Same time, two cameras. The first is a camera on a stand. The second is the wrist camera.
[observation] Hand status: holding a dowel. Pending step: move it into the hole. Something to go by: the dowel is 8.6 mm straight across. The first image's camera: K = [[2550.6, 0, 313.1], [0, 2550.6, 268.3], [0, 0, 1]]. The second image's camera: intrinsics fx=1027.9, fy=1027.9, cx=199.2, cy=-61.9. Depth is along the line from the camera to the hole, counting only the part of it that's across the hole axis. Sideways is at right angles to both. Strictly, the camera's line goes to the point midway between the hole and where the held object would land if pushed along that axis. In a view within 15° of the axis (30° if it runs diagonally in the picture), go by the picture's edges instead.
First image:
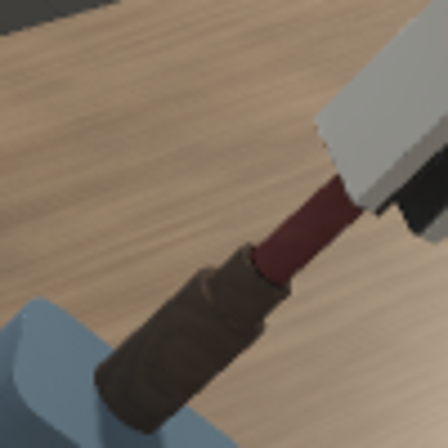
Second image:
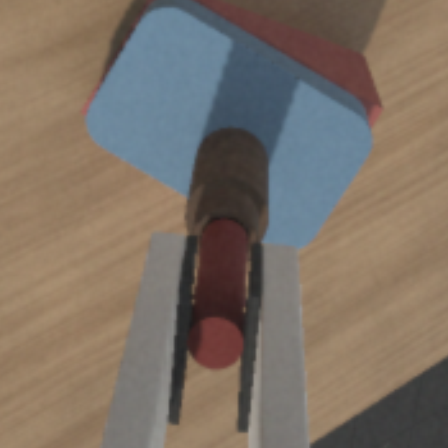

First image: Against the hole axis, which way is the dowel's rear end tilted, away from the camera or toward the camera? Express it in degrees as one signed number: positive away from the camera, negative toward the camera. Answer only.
-0.1
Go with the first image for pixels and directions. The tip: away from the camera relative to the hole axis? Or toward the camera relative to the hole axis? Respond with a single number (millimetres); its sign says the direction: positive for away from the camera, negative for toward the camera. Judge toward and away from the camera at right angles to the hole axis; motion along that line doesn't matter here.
0.0
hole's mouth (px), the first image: [268, 268]
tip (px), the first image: [269, 267]
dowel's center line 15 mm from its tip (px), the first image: [325, 215]
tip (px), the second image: [224, 240]
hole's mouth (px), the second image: [224, 240]
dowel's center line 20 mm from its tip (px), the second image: [219, 293]
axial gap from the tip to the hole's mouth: 0.2 mm
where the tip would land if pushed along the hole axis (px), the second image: [224, 240]
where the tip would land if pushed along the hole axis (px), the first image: [268, 267]
